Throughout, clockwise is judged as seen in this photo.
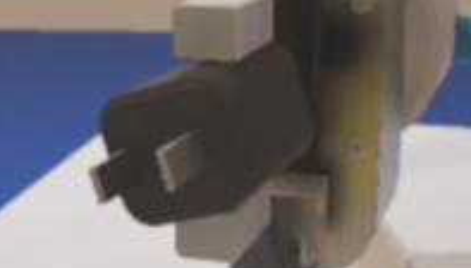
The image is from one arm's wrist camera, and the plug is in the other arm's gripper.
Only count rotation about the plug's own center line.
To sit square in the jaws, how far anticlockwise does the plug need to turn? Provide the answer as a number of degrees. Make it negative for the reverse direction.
-18
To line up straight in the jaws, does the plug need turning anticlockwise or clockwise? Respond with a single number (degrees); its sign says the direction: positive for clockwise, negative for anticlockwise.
18
